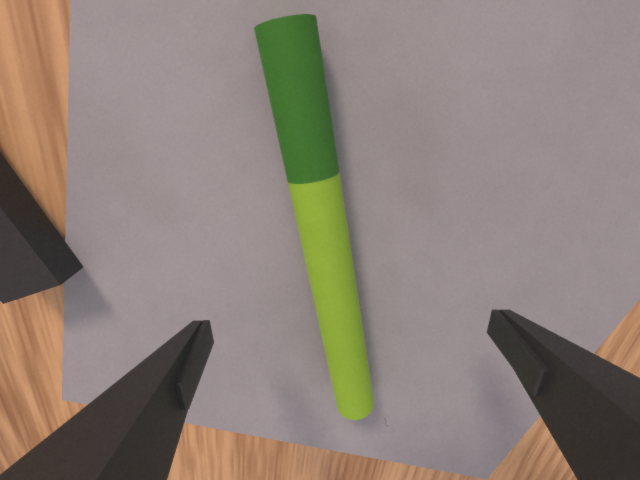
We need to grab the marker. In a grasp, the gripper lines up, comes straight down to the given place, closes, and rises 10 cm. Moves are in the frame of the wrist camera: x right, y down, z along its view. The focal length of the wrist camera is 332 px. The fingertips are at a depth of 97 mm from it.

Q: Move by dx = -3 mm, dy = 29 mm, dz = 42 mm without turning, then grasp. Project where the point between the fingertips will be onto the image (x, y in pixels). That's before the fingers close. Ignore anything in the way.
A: (335, 369)

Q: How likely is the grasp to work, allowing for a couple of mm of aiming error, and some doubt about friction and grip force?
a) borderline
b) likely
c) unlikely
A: b

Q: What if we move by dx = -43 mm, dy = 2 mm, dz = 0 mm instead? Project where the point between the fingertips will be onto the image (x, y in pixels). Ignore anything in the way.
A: (203, 331)

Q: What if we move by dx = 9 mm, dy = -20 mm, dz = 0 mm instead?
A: (381, 257)
